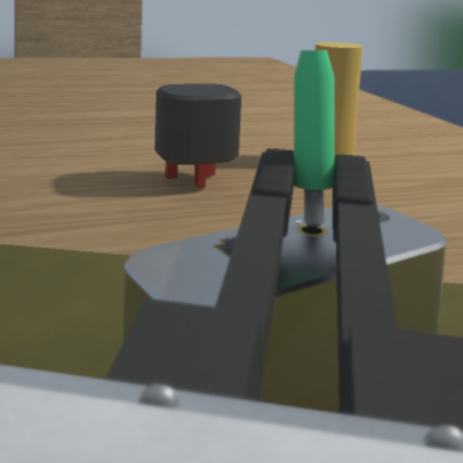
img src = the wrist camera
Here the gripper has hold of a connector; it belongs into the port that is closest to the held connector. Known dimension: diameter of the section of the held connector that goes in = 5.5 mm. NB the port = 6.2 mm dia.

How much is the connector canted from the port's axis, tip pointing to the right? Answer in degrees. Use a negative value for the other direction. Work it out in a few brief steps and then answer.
Tip at (313, 225)
30 mm back along its center line: (313, 118)
If it were straight, that would be at (320, 120)
The difference has a component of 7.1 px to the left
At about 3.65 px/mm, that's 7.1 / 3.65 = 1.9 mm
Its top leans asin(1.9 / 30) = 4° that way, so its tip points to the right
Final answer: 4
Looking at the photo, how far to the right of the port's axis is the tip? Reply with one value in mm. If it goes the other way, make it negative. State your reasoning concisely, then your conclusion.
Tip at (313, 225), port at (312, 230)
Gap along the axis ≈ 1.6 mm
Pushed straight in, it lands at (313, 230)
Its miss has a component of 1.5 px to the right
Scale that way ≈ 3.6 px/mm
Offset = 1.5 / 3.6 = 0.4 mm
Final answer: 0.4
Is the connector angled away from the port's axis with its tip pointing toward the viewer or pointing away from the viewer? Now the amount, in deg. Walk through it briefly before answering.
If it were straight, the connector would be seen about 68° from end-on
It's seen about 75° from end-on
Its top leans 75 - 68 = 7° away from the viewer, so its tip points toward the viewer
Final answer: 7° toward
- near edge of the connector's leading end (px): (313, 226)
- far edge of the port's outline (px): (312, 226)
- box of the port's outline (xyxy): [301, 225, 323, 234]
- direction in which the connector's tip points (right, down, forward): [0.00, 1.00, 0.02]
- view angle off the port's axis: 68°
